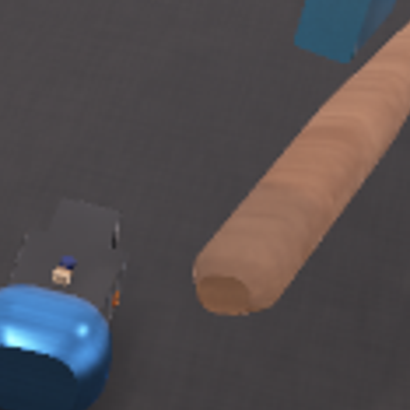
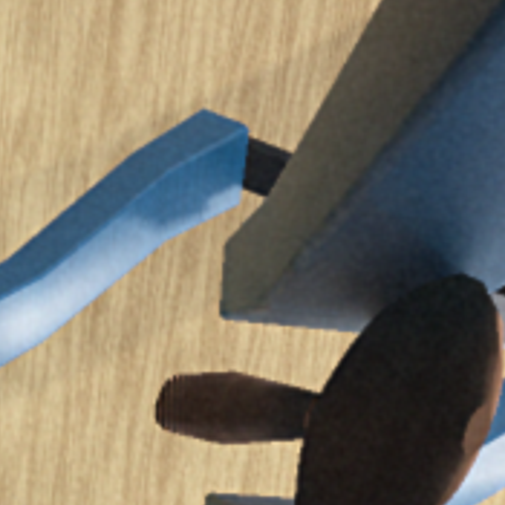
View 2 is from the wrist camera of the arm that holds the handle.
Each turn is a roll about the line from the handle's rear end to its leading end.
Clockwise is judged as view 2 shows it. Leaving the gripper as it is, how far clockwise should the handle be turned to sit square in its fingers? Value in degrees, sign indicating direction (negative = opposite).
-18
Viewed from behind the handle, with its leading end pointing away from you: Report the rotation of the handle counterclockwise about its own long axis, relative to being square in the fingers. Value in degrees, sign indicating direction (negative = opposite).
-18
